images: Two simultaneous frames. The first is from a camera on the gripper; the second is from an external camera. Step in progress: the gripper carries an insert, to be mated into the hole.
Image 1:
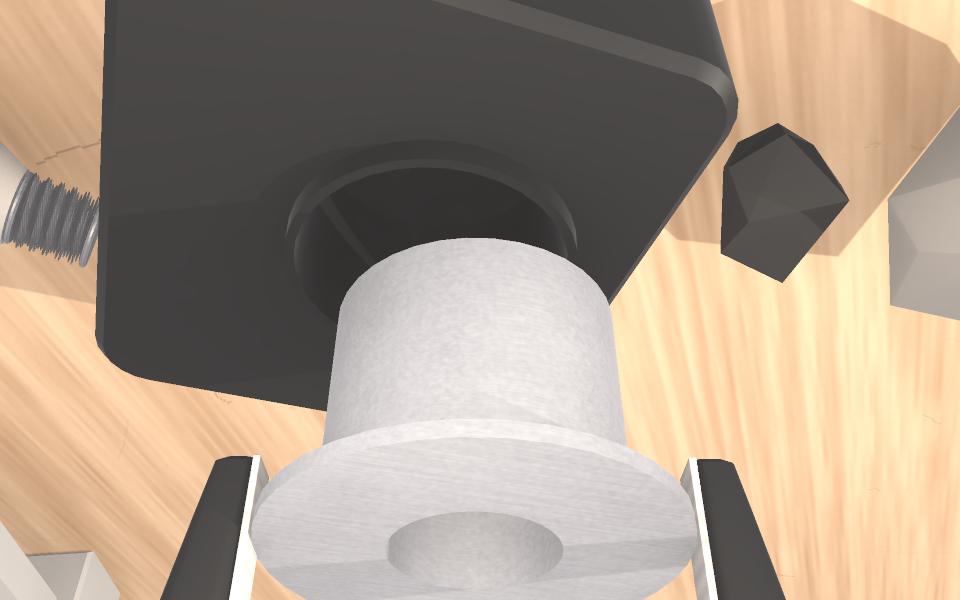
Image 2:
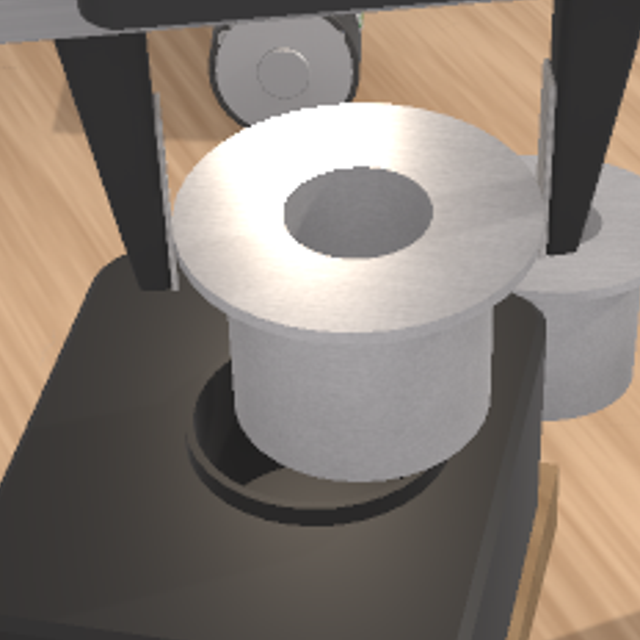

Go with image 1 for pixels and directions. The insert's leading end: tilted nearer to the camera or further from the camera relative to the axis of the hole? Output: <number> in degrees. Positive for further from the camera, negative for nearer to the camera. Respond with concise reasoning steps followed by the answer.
Leading end at [475, 332]
30 mm back along its center line: [474, 541]
If it were straight, that would be at [474, 541]
The difference has a component of 0.0 px further from the camera
At about 3.91 px/mm, that's 0.0 / 3.91 = 0.0 mm
Its rear end leans asin(0.0 / 30) = 0° that way
Answer: 0
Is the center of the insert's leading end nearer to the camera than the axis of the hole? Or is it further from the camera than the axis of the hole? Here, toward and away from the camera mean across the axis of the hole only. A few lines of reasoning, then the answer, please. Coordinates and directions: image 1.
Image 1: leading end at [475, 332], hole at [431, 269]
Image 2: leading end at [362, 393], hole at [319, 414]
Let g be the gap along the axis, d the offset away from image 1's camera, and s the offset to the right in image 1
s ≈ 6.1 mm
In image 1 it looks 8.1 mm out along the axis: 0.75 g + 0.67 d - 0.02 s = 8.1
In image 2 it looks 2.7 mm out along the axis: 0.75 g - 0.66 d + 0.02 s = 2.7
Solving: g = 7.2 mm, d = 4.2 mm
Answer: further
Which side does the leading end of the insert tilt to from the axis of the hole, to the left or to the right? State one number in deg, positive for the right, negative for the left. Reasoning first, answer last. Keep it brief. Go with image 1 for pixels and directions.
Leading end at [475, 332]
30 mm back along its center line: [474, 541]
If it were straight, that would be at [474, 541]
The difference has a component of 0.0 px to the left
At about 8.82 px/mm, that's 0.0 / 8.82 = 0.0 mm
Its rear end leans asin(0.0 / 30) = 0° that way
Answer: 0
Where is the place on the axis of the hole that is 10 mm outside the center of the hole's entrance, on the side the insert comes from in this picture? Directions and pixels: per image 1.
[428, 327]
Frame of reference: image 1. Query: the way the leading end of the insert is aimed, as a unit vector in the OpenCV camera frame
[0.00, -0.77, 0.64]
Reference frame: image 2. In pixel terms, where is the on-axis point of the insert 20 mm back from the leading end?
[359, 281]
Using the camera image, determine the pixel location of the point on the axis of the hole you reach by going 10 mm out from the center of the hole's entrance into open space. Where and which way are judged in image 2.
[316, 361]
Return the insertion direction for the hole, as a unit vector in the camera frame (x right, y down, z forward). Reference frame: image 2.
[0.04, 0.66, 0.75]
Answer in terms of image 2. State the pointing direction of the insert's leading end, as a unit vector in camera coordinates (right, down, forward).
[0.04, 0.66, 0.75]
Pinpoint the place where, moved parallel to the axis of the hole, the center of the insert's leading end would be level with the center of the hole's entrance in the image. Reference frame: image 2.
[363, 431]
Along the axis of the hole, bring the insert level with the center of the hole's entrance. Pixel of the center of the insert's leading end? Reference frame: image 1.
[475, 291]
